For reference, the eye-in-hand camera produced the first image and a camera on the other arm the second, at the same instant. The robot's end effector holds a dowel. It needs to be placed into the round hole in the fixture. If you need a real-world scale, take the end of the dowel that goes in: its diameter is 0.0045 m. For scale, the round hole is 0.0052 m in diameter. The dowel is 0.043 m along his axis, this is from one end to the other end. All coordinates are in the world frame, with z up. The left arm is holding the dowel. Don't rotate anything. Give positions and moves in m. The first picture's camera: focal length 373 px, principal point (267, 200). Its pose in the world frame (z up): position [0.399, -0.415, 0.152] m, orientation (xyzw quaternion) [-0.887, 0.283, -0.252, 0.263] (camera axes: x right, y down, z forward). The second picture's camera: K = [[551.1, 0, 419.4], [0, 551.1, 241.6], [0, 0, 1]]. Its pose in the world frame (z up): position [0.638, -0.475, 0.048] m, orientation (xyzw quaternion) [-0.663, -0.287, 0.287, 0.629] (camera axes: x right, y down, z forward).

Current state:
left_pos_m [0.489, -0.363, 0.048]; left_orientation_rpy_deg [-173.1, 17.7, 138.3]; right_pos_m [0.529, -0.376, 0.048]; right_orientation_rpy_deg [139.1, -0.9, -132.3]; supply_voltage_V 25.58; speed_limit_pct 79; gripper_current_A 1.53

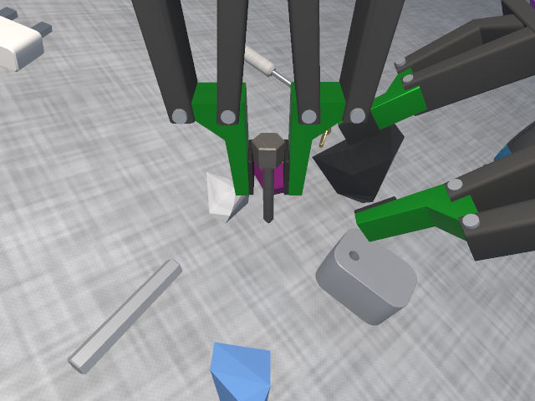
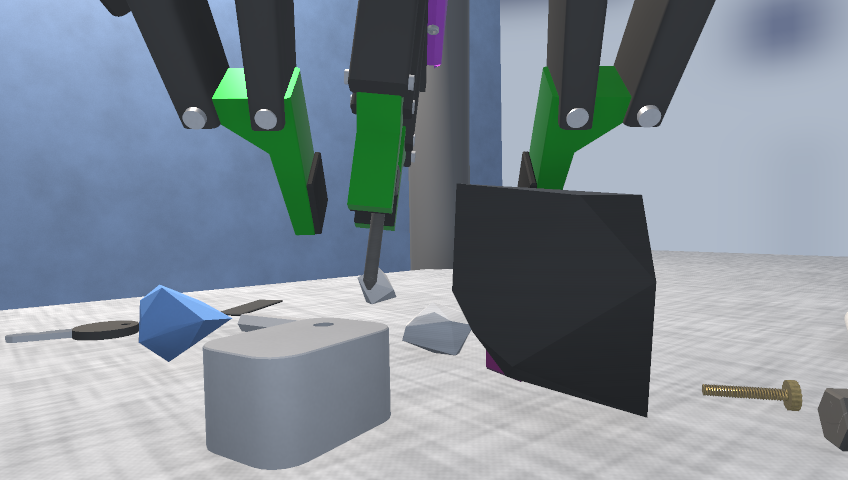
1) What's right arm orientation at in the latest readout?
[139.1, -0.9, -132.3]

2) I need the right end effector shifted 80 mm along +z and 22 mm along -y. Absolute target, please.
[0.529, -0.398, 0.128]

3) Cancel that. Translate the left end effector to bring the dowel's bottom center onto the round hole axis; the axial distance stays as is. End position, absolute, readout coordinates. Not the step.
[0.516, -0.397, 0.048]
